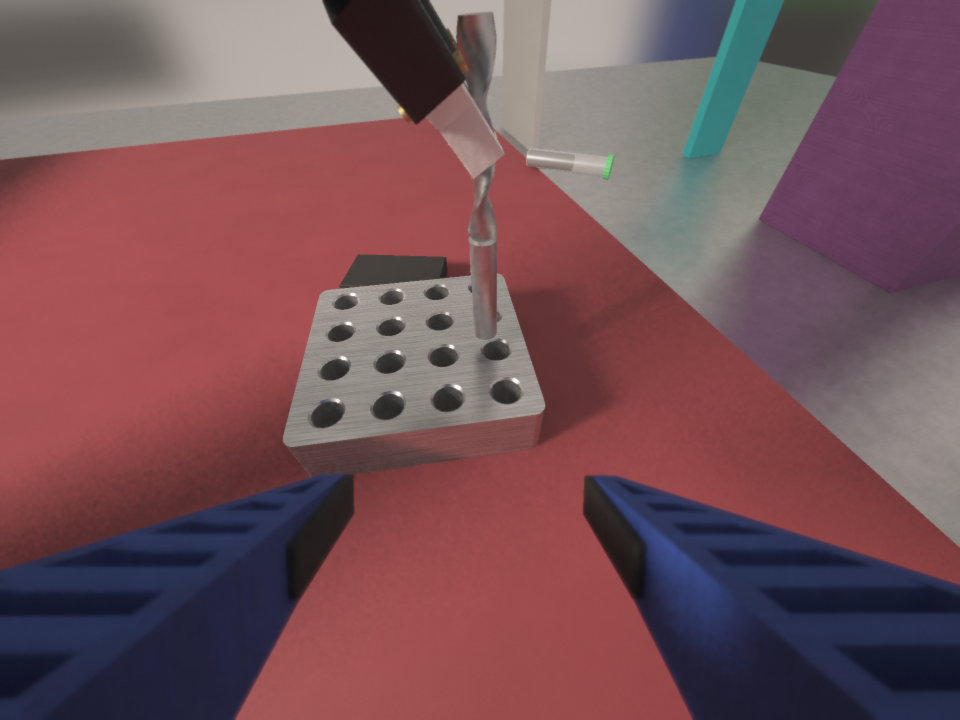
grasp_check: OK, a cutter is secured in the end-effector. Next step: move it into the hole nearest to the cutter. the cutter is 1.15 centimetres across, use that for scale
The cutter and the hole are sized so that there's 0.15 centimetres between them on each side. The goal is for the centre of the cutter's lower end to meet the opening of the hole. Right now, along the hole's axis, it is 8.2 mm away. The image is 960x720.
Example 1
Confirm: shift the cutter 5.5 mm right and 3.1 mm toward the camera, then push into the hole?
Yes. It's already straight, so go ahead.
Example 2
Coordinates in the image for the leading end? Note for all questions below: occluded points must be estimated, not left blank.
(485, 333)
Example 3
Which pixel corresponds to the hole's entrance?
(496, 349)
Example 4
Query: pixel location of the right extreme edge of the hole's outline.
(510, 349)
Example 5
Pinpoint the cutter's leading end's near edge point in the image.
(485, 339)
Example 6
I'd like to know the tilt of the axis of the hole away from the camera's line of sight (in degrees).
45°
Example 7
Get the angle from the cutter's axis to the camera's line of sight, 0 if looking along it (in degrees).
47°
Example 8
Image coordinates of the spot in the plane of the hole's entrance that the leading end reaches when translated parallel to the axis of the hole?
(485, 345)
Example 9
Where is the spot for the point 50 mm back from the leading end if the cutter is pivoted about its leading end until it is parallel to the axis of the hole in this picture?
(484, 244)
